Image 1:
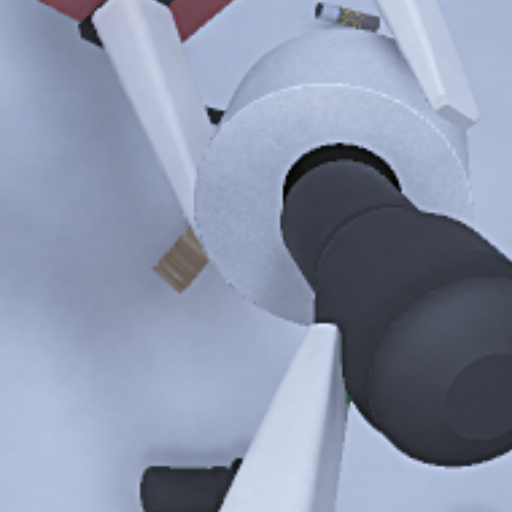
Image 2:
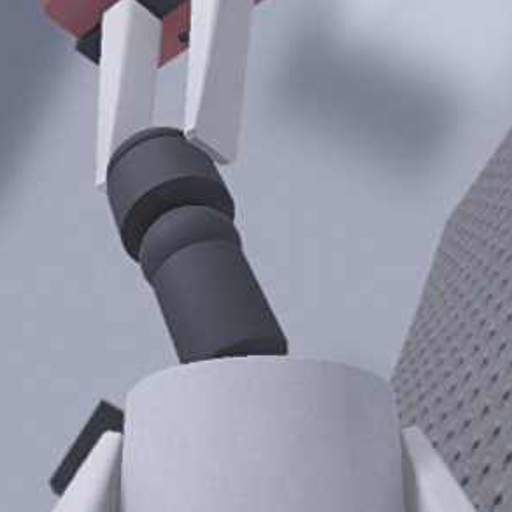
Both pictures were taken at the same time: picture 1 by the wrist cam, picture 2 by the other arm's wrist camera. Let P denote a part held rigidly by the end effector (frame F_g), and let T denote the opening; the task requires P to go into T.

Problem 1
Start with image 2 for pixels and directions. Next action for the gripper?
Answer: Swing the part's rear end 21° right and 8° toward the camera, pivoting on its leading end. Then guide it straight in.
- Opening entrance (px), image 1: (342, 197)
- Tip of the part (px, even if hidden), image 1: (338, 217)
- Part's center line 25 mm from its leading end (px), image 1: (377, 264)
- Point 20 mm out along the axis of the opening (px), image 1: (333, 248)
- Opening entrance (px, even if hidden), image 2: (240, 405)
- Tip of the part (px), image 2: (240, 368)
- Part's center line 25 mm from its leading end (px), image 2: (202, 281)
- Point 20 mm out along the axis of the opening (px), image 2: (240, 319)
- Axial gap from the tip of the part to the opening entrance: 8.2 mm
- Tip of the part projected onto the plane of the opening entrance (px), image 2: (240, 405)
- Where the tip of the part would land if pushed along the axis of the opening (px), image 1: (342, 197)
